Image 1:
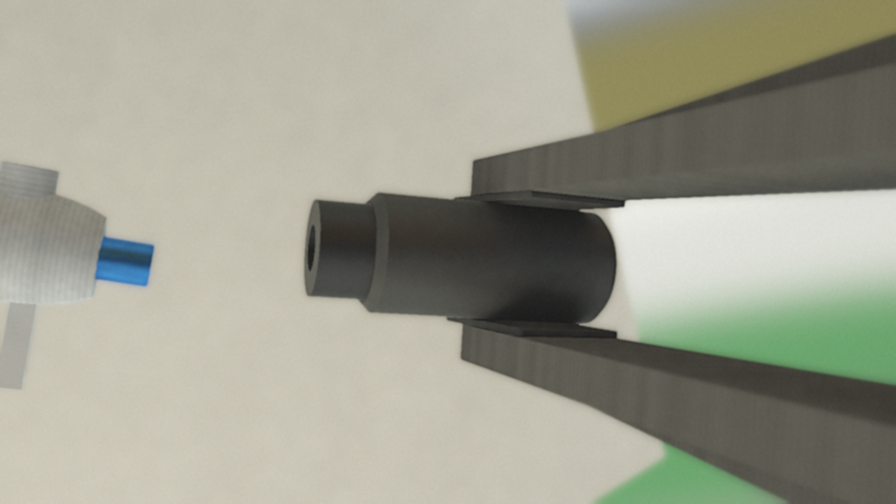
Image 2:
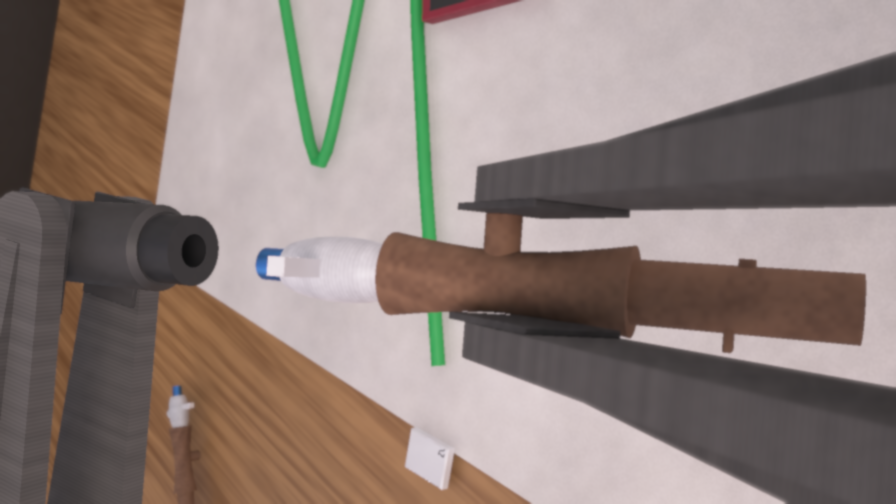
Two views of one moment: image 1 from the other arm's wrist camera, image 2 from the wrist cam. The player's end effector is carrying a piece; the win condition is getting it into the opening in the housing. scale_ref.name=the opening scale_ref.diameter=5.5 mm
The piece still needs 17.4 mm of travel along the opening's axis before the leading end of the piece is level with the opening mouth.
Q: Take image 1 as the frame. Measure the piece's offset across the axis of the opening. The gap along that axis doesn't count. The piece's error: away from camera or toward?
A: Toward the camera.

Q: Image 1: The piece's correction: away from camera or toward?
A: Away from the camera.

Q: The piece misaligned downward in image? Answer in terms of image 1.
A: Yes

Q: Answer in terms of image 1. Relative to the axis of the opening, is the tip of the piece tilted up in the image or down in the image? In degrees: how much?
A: down, 6°

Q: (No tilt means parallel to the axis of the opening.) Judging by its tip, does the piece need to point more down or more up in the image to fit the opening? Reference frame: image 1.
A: up
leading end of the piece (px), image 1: (151, 266)
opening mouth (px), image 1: (311, 247)
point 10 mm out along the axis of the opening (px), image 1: (222, 241)
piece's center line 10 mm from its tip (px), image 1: (52, 250)
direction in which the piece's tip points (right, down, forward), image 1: [0.94, 0.17, 0.30]
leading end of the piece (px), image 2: (264, 263)
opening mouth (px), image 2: (193, 250)
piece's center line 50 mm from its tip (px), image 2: (596, 289)
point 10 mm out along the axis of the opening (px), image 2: (241, 254)
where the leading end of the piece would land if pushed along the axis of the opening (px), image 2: (178, 256)
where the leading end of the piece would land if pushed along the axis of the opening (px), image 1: (310, 276)

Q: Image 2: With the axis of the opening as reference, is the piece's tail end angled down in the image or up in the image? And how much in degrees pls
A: 0°
